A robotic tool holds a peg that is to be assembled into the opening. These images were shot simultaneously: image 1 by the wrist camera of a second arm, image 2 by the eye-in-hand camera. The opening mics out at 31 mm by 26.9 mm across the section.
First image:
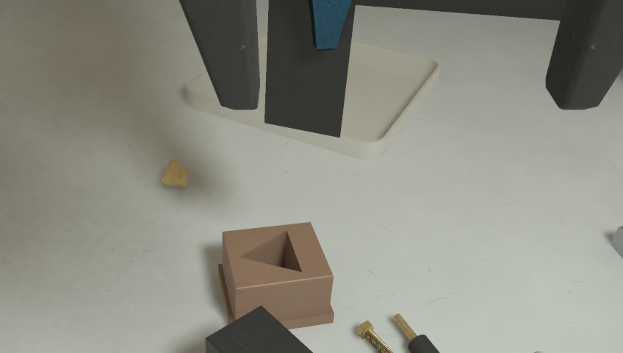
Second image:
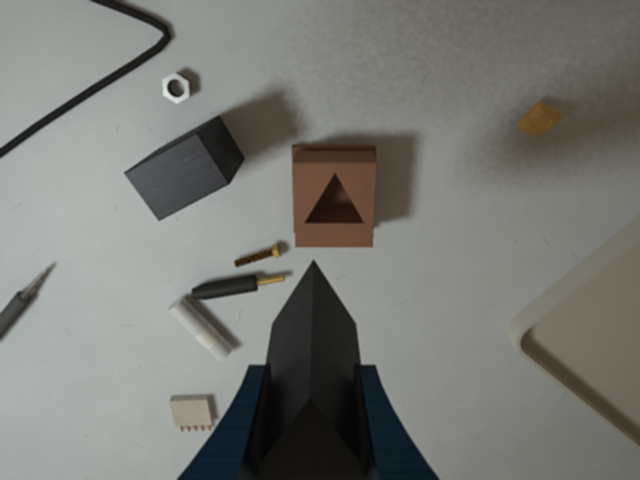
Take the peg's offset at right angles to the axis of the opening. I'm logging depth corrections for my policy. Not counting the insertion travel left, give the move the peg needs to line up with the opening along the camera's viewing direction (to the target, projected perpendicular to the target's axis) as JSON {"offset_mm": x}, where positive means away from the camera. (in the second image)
{"offset_mm": -7}
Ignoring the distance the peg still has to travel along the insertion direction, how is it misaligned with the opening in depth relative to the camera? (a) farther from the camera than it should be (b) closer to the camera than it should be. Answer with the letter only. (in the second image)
a
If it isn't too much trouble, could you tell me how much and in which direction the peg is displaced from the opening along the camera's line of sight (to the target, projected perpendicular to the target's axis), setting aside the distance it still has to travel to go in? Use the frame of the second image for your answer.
7 mm away from the camera
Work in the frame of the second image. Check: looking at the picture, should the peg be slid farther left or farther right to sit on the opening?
Farther right
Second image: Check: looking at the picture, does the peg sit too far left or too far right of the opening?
Too far left
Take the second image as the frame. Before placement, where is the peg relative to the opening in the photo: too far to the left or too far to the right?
It's too far to the left.
